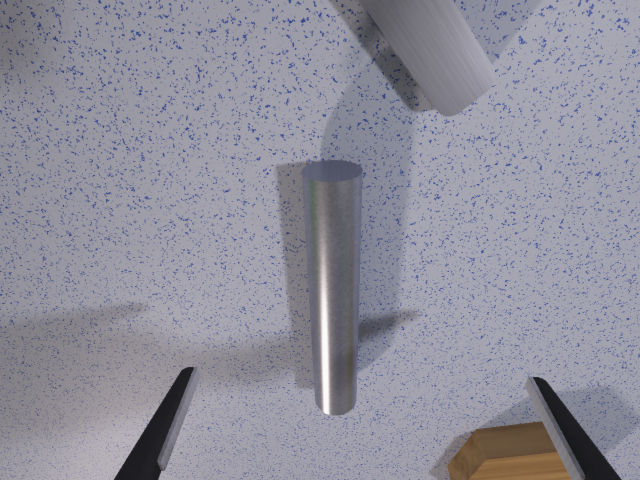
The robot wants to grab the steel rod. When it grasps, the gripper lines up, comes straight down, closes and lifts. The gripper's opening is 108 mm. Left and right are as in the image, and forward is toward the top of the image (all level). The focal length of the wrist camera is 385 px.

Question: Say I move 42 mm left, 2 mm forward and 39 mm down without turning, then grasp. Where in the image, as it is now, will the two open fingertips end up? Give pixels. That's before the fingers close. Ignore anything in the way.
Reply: (129, 292) and (385, 298)

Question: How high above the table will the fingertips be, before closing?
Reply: 7 mm

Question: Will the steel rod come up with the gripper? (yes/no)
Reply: yes

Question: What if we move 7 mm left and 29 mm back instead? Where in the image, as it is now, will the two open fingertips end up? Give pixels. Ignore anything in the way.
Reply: (192, 422) and (484, 432)
